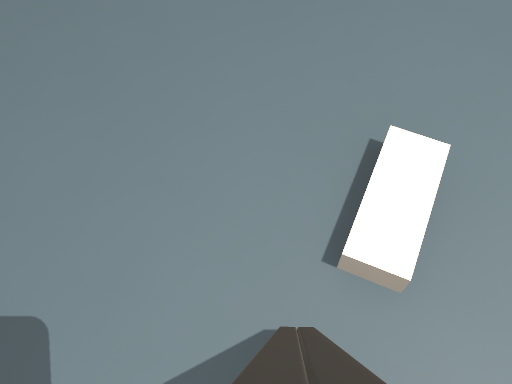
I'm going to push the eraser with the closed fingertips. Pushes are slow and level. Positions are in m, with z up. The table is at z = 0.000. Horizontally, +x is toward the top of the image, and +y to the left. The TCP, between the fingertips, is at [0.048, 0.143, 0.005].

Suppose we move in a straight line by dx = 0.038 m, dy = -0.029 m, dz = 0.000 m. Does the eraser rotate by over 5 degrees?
No

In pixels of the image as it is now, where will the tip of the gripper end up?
[379, 229]

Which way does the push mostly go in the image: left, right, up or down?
up

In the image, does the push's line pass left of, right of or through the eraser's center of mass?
Through it

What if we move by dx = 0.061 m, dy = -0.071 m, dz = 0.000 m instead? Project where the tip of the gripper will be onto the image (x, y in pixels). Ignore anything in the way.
[491, 168]

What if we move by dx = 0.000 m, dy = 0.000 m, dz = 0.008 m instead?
[298, 343]
